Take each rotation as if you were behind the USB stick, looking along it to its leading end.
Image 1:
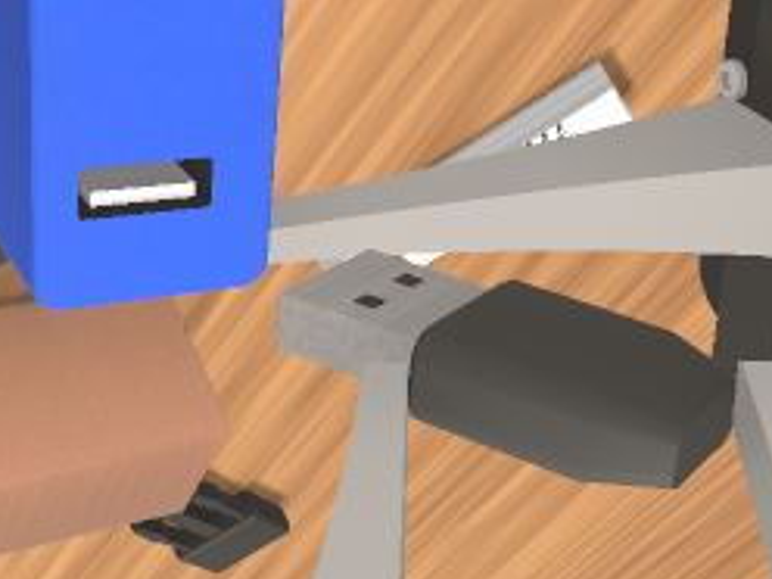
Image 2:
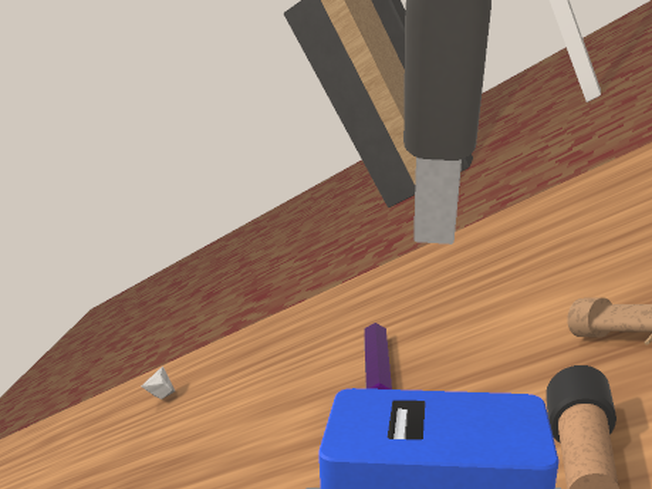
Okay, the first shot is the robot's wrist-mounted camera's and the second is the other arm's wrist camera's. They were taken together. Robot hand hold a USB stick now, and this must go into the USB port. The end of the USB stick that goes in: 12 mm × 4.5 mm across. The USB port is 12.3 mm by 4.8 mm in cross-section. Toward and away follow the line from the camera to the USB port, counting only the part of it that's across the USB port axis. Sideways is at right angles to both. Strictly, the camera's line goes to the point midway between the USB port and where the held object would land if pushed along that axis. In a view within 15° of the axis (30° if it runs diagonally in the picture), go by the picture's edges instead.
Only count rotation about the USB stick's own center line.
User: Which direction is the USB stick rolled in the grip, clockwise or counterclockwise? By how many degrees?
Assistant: 13° clockwise
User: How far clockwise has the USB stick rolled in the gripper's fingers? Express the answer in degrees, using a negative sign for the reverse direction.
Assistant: 13
